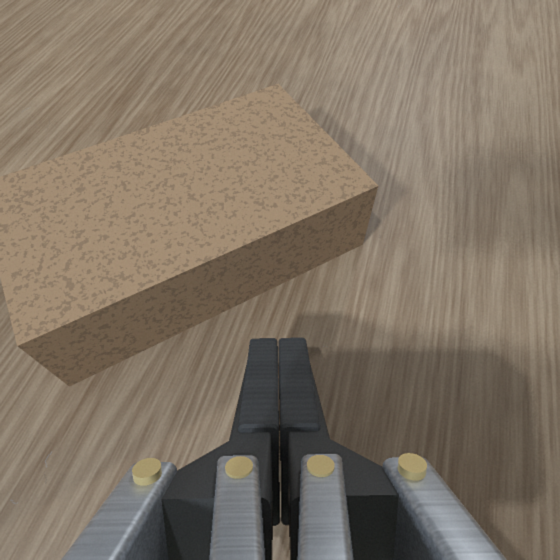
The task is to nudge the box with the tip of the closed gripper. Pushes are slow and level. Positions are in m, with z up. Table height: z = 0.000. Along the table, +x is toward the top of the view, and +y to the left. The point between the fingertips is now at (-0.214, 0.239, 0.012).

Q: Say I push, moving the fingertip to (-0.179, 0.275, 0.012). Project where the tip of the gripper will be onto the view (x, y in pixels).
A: (173, 276)

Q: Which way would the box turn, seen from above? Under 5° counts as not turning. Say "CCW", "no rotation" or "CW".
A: CW

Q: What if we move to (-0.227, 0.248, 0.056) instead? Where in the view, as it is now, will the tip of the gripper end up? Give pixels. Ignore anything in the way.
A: (232, 362)

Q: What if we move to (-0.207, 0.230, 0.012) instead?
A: (307, 354)
